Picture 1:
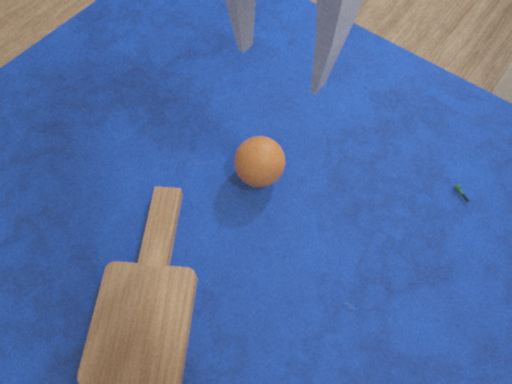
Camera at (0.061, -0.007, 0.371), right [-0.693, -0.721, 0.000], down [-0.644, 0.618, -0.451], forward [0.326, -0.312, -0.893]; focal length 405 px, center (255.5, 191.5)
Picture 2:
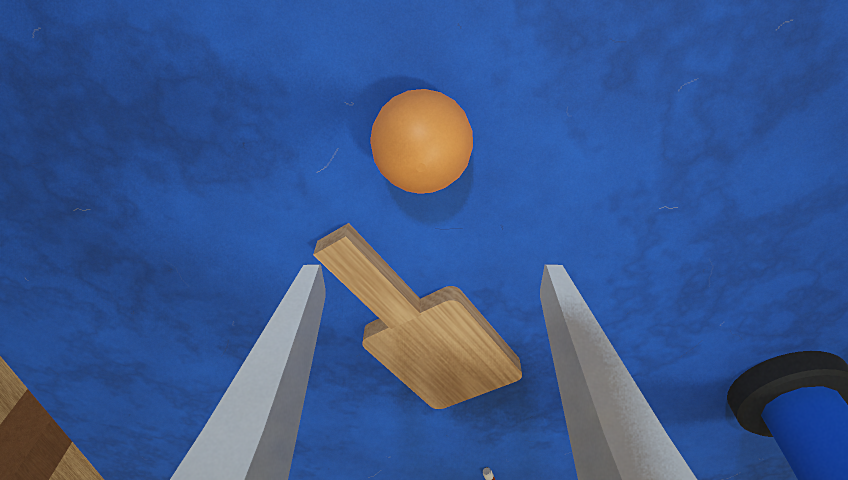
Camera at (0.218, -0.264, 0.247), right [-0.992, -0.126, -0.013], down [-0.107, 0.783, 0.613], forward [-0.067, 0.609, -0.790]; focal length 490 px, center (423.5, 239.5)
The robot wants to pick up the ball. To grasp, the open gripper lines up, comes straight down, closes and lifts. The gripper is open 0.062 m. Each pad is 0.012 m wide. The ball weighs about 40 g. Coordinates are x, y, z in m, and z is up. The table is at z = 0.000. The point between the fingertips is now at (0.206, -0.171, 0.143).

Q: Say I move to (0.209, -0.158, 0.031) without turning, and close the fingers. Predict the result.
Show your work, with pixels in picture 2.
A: Open fingertips: (357, 139) and (486, 139)
Their height above the table: 0.031 m
Way in: clear.
The fingers overlap it by 0.020 m from their tips.
Width at the pads: 0.048 m
Once gripped, the pads press on it about 10° from head-on.
Weight: about 40 g
Center of mass: (421, 142), 0.004 m horizontally from the middle of where it's gripped
The pads can hold that.
Answer: It's held firmly, and lifts cleanly.
